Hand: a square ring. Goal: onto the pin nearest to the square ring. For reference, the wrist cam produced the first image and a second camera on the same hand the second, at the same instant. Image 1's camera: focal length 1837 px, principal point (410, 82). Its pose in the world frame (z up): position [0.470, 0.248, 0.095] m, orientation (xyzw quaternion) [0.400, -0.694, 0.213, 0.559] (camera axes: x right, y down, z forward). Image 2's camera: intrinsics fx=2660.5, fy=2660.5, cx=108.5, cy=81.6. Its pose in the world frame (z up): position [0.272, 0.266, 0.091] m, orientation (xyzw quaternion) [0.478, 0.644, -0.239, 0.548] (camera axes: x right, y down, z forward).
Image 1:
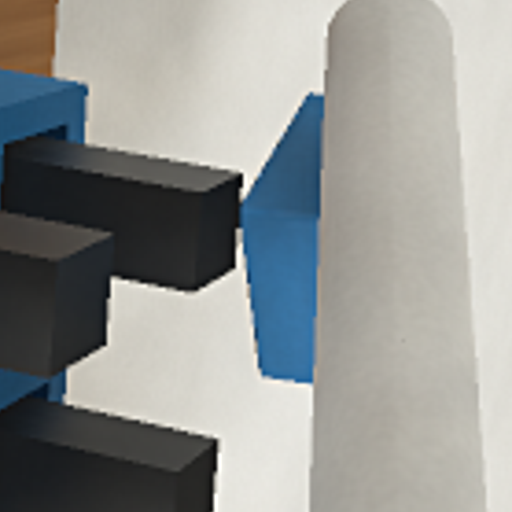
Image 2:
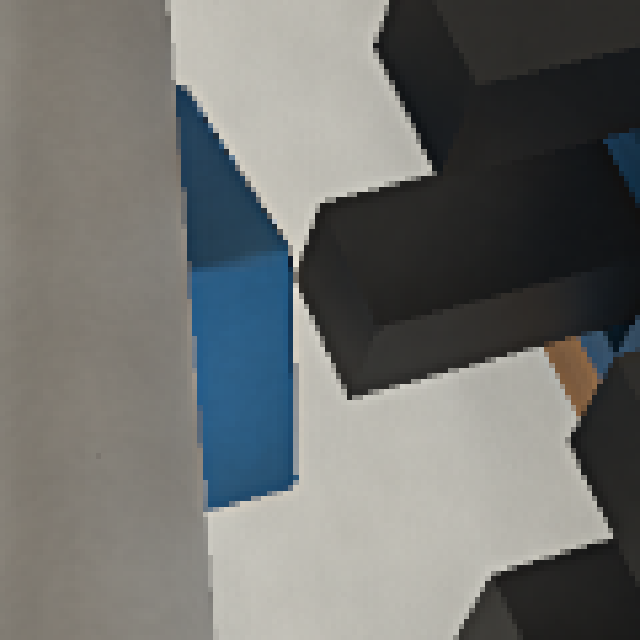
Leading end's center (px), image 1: (284, 232)
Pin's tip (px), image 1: (218, 232)
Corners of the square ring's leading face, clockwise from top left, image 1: (308, 88), (325, 253), (259, 381), (236, 208)
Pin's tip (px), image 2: (334, 302)
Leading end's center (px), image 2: (240, 282)
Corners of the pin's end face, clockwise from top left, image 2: (319, 202), (377, 328), (348, 399), (293, 277)
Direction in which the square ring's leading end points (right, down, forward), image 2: [0.95, -0.22, 0.23]
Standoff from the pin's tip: 5.0 mm
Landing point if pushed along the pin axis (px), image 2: (315, 263)
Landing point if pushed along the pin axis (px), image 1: (232, 222)
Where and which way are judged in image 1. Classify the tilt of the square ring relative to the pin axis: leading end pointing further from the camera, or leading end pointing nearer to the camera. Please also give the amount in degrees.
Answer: 1° nearer
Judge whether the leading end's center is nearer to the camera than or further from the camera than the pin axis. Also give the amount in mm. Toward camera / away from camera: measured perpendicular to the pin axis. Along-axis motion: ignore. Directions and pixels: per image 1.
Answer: 2.8 mm further
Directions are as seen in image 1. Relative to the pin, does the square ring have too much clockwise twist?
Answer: No.
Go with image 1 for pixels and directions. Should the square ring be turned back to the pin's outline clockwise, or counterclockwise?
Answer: clockwise
